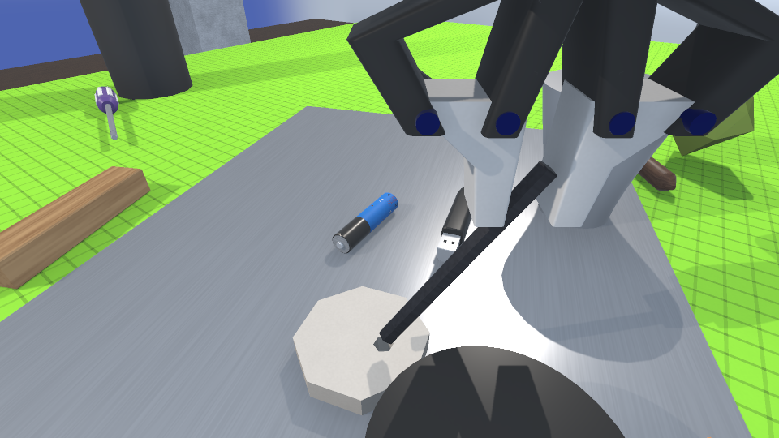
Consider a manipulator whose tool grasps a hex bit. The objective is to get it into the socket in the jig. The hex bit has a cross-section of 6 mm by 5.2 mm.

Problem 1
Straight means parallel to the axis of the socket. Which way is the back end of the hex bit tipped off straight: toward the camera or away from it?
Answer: The back end is tipped away from the camera.
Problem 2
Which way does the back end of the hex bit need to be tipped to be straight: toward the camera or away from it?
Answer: The back end needs to be tipped toward the camera.
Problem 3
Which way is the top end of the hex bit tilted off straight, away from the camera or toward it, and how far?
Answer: Away from the camera, 2 degrees
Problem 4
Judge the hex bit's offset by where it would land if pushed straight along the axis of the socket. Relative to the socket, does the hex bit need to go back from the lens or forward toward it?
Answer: Back from the lens, 2.4 mm.
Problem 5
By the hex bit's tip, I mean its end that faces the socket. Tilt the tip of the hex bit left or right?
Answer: Right
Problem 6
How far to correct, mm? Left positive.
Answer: 1.0 mm
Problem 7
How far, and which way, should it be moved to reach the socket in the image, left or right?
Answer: 1.0 mm left
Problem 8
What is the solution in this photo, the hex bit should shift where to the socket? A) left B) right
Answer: A
